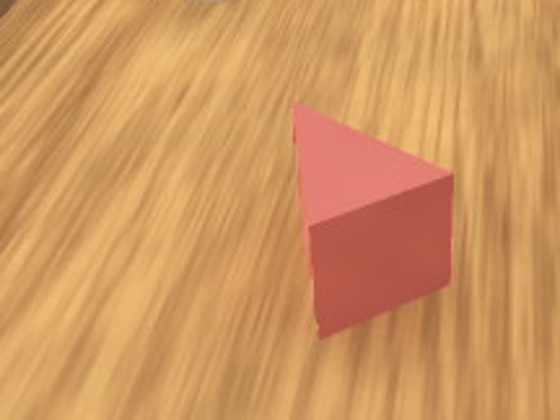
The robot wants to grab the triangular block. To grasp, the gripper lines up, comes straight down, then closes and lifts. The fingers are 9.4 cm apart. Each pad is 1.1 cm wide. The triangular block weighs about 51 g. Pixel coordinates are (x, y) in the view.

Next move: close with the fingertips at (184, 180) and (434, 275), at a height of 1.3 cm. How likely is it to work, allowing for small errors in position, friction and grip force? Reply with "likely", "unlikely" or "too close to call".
too close to call
